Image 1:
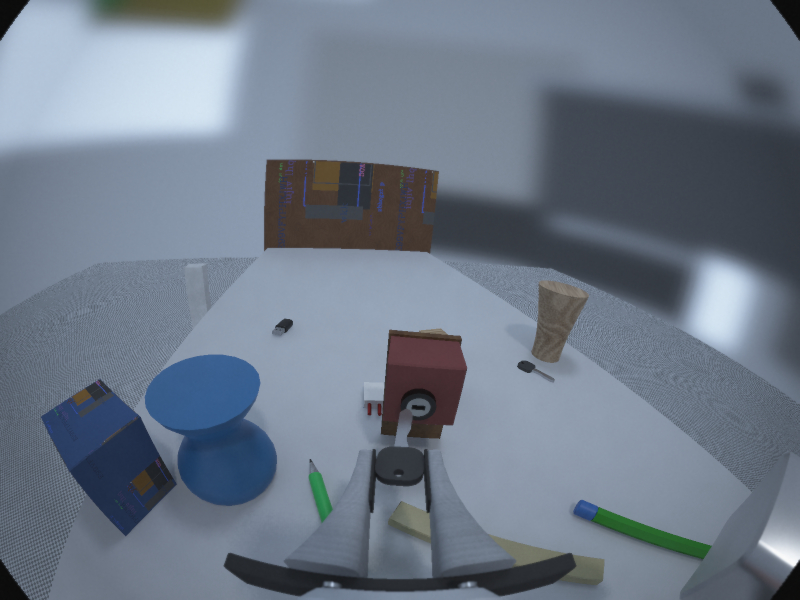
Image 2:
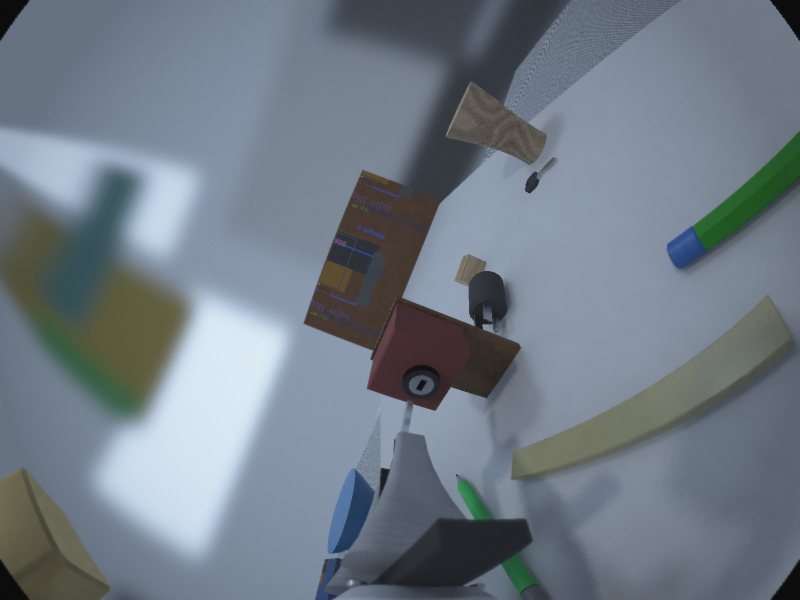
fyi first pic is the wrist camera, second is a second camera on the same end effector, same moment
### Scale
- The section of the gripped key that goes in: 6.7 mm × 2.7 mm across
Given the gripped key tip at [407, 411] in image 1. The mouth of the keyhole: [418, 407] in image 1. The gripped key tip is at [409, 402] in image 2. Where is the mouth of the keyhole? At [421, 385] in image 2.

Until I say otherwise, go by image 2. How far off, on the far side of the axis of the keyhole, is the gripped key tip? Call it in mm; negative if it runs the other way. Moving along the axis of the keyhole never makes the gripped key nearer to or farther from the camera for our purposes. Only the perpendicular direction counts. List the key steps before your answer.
Image 2: tip at [409, 402], keyhole at [421, 385]
Image 1: tip at [407, 411], keyhole at [418, 407]
Let g be the gap along the axis, d the offset away from image 2's camera, and s the offset to the right in image 2
s ≈ -5.8 mm
In image 2 it looks 8.3 mm out along the axis: 0.63 g + 0.78 d + 0.02 s = 8.3
In image 1 it looks -5.8 mm across the axis (right is positive): -0.97 d + 0.26 s = -5.8
Solving: g = 7.9 mm, d = 4.4 mm
Answer: 4.4
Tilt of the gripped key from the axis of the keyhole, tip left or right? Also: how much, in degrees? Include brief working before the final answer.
Tip at [409, 402]
10 mm back along its center line: [407, 416]
If it were straight, that would be at [409, 416]
The difference has a component of 1.9 px left
At about 2.15 px/mm, that's 1.9 / 2.15 = 0.9 mm
Its back end leans asin(0.9 / 10) = 5° that way, so its tip points right
Answer: right, 5 deg
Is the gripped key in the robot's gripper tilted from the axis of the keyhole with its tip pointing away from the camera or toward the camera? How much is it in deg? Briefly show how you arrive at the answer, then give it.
If it were straight, the gripped key would be seen about 42° from end-on
It's seen about 45° from end-on
Its back end leans 45 - 42 = 3° away from the camera, so its tip points toward the camera
Answer: toward, 3 deg
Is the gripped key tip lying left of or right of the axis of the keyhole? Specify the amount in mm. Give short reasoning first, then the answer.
Tip at [409, 402], keyhole at [421, 385]
Gap along the axis ≈ 7.9 mm
Pushed straight in, it lands at [410, 392]
Its miss has a component of 11.3 px left
Scale that way ≈ 1.96 px/mm
Offset = 11.3 / 1.96 = 5.8 mm
Answer: left, 5.8 mm
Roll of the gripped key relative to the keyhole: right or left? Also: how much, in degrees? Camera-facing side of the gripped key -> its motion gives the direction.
left, 5 deg
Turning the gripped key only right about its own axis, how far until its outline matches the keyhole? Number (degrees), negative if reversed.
5
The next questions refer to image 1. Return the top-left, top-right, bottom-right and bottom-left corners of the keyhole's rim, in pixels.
[412, 404], [425, 405], [424, 410], [411, 409]
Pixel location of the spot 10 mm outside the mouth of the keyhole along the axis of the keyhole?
[418, 420]
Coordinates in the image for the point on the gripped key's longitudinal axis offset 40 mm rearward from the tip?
[399, 468]
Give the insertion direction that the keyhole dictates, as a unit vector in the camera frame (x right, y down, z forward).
[0.03, -0.33, 0.94]
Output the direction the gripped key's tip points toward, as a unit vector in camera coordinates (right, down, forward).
[0.09, -0.26, 0.96]
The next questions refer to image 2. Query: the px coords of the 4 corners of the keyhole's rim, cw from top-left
[421, 379], [427, 381], [421, 391], [415, 389]
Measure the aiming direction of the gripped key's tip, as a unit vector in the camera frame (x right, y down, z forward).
[0.13, -0.42, 0.90]
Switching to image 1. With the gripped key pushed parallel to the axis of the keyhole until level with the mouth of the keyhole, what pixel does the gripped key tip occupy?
[407, 401]
